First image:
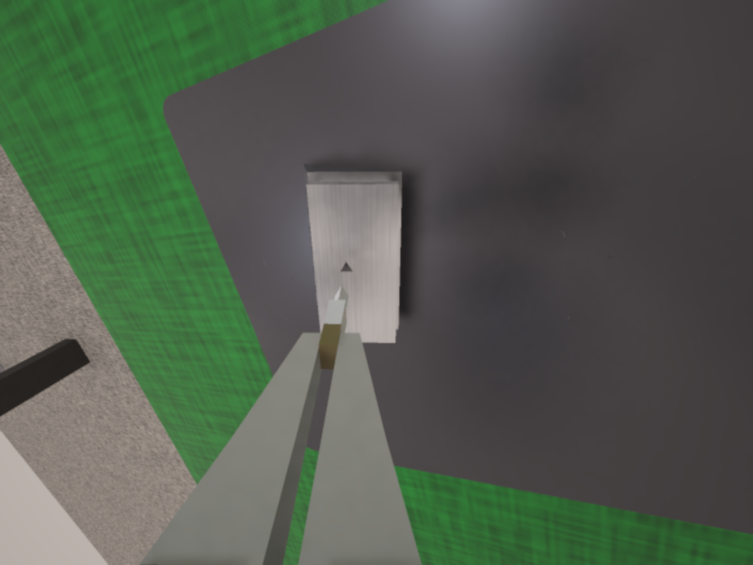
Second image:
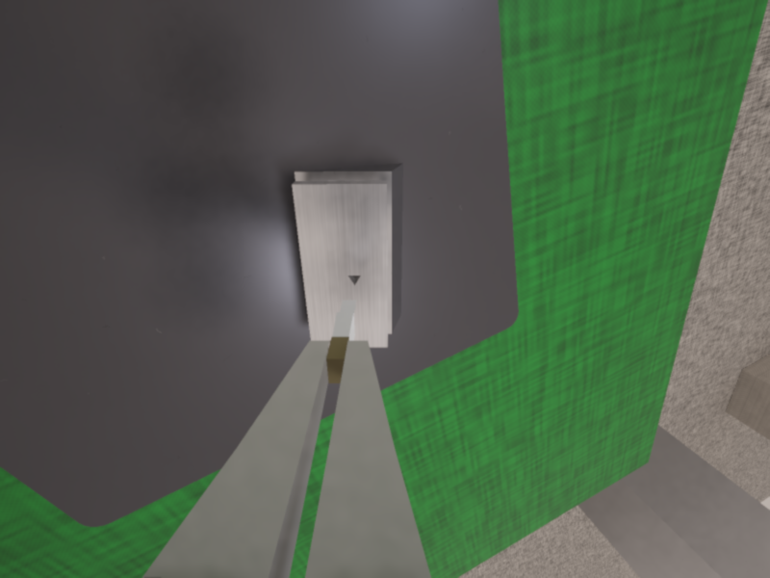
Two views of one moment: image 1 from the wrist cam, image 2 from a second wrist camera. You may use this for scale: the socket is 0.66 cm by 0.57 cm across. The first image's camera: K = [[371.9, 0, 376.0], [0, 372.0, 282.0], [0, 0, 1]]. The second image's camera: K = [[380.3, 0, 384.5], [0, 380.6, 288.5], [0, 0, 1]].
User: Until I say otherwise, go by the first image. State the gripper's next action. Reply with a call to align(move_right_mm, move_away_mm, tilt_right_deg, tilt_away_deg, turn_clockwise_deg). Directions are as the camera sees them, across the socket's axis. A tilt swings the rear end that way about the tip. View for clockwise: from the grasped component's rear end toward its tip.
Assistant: align(0.0, 0.0, 0, 0, 0)
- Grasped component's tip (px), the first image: (341, 292)
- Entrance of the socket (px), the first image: (346, 268)
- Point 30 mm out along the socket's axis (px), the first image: (340, 298)
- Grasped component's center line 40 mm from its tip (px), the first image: (330, 348)
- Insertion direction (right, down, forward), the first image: [0.01, -0.47, 0.88]
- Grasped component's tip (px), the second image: (349, 303)
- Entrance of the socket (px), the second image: (354, 278)
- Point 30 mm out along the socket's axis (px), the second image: (348, 310)
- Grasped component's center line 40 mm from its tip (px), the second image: (338, 362)
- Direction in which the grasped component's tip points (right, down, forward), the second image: [0.01, -0.47, 0.88]
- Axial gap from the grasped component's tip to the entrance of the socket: 24.0 mm
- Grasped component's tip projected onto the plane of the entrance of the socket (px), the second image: (354, 278)
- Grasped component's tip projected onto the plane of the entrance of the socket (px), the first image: (346, 268)
